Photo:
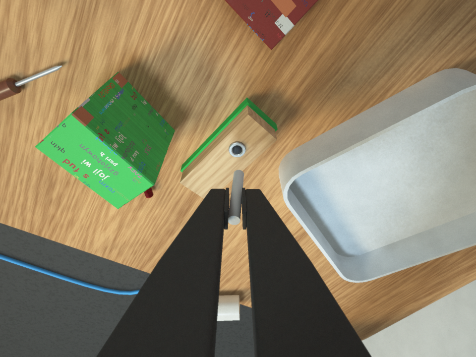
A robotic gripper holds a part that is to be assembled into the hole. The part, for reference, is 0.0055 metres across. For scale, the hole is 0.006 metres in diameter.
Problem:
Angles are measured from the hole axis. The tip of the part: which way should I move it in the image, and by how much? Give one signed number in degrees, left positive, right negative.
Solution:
4°
